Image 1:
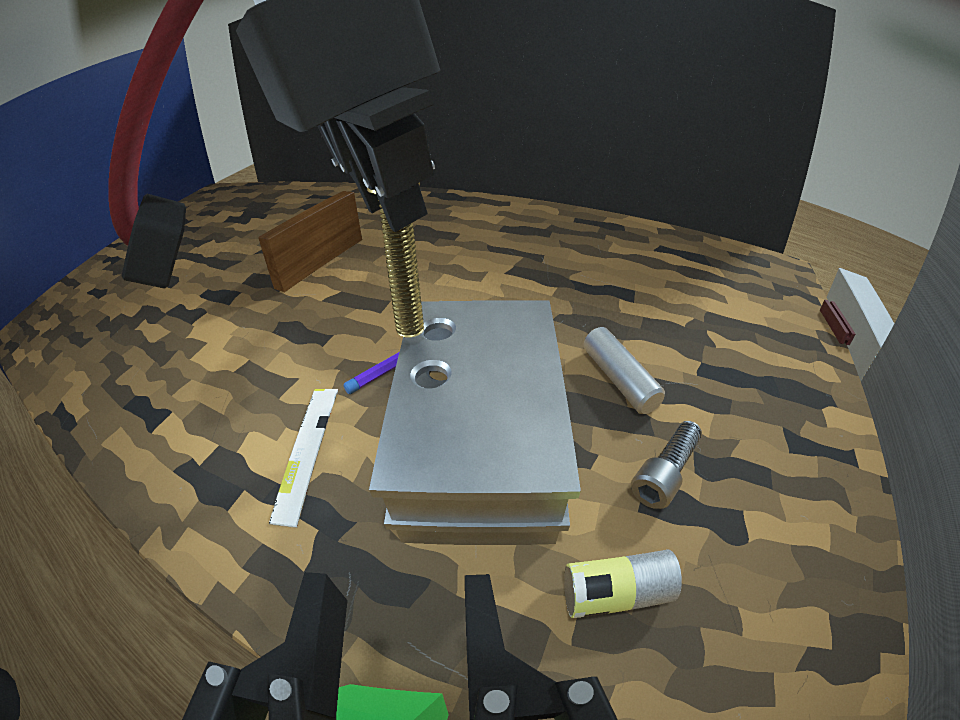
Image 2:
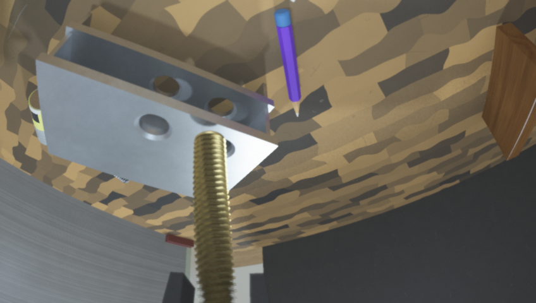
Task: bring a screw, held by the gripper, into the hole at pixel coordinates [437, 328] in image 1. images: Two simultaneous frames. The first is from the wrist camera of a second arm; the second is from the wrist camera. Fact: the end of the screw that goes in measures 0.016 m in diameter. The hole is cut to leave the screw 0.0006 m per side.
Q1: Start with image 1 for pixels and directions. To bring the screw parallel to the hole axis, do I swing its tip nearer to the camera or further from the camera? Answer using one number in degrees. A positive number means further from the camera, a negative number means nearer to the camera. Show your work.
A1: If it were straight, the screw would be seen about 53° from end-on
It's seen about 59° from end-on
Its tail end leans 59 - 53 = 6° further from the camera, so its tip points nearer to the camera
=> 6
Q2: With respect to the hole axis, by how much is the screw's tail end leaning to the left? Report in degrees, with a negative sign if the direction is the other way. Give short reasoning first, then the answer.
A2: Tip at (410, 330)
50 mm back along its center line: (399, 245)
If it were straight, that would be at (398, 249)
The difference has a component of 1.8 px to the right
At about 2.03 px/mm, that's 1.8 / 2.03 = 0.9 mm
Its tail end leans asin(0.9 / 50) = 1° that way, so its tip points to the left
=> -1
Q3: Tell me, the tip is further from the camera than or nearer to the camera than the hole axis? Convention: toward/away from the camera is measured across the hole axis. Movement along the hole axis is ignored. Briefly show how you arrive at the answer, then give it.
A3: Image 1: tip at (410, 330), hole at (437, 328)
Image 2: tip at (209, 139), hole at (216, 149)
Let g be the gap along the axis, d the offset away from image 1's camera, and s the offset to the right in image 1
s ≈ -15.4 mm
In image 1 it looks 0.8 mm out along the axis: 0.8 g + 0.6 d + 0.02 s = 0.8
In image 2 it looks -3.9 mm across the axis (right is positive): 0.98 d - 0.18 s = -3.9
Solving: g = 6.5 mm, d = -6.8 mm
=> Nearer
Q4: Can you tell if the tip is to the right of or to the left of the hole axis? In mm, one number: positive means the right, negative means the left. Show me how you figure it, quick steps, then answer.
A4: Tip at (410, 330), hole at (437, 328)
Gap along the axis ≈ 6.6 mm
Pushed straight in, it lands at (411, 339)
Its miss has a component of 27.1 px to the left
Scale that way ≈ 1.76 px/mm
Offset = 27.1 / 1.76 = 15.4 mm
=> -15.4
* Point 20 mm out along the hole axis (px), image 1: (434, 299)
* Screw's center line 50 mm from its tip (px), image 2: (213, 240)
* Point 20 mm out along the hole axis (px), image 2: (214, 180)
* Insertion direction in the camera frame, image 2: [-0.05, -0.80, 0.60]
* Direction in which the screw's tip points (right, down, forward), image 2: [-0.13, -0.82, 0.55]
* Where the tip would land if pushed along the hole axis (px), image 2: (210, 129)
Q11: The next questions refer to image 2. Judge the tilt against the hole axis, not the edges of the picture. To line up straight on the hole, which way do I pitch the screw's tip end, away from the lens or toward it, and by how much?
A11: Away from the lens, 2°
